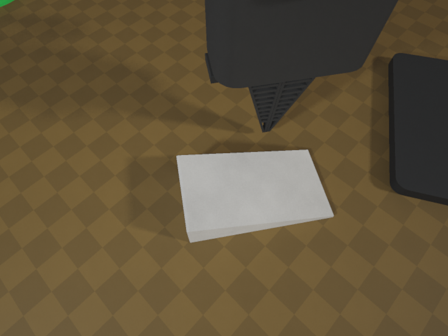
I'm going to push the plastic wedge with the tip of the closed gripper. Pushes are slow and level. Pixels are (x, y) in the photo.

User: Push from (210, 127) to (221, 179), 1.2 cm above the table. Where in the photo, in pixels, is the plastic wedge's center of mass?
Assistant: (235, 192)

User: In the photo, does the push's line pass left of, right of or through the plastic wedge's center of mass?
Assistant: Left of it

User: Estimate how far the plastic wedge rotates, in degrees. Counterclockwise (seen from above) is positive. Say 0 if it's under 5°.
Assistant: 7
